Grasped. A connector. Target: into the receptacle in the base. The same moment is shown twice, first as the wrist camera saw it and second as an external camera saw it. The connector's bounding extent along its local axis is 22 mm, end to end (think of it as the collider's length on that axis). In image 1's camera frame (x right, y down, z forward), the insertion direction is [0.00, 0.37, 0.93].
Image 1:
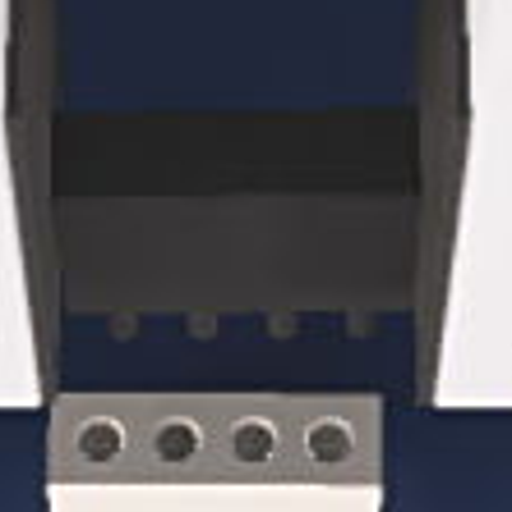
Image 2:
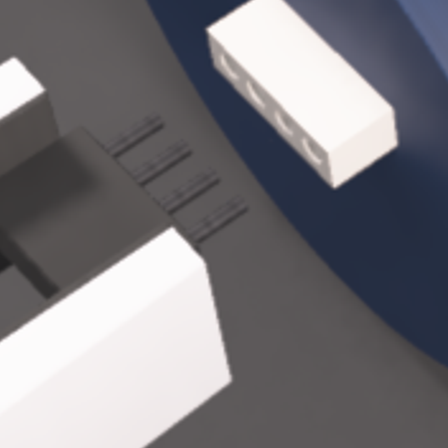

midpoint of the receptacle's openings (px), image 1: (214, 439)
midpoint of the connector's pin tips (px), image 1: (243, 325)
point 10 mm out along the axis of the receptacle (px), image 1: (213, 369)
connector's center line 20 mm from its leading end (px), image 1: (235, 173)
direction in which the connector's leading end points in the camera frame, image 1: [0.02, 0.33, 0.94]
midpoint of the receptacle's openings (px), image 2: (269, 108)
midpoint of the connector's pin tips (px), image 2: (200, 160)
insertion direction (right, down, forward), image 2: [0.76, -0.52, 0.40]
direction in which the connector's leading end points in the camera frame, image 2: [0.74, -0.51, 0.44]
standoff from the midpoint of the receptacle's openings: 8.6 mm
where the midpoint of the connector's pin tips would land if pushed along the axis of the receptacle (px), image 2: (263, 118)
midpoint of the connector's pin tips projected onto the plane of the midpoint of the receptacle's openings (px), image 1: (243, 386)
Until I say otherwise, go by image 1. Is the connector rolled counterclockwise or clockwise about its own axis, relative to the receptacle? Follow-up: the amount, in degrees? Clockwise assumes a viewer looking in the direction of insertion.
0°
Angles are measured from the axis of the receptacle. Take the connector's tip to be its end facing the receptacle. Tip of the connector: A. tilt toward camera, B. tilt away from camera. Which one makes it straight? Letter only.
A
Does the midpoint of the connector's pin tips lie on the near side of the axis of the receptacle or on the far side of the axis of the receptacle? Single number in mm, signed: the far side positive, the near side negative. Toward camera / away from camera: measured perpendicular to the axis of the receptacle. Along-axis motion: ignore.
4.0
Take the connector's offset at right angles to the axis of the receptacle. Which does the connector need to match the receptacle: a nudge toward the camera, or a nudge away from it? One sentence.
It needs a nudge toward the camera.
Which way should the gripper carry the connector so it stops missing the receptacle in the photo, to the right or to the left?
It should carry it to the left.
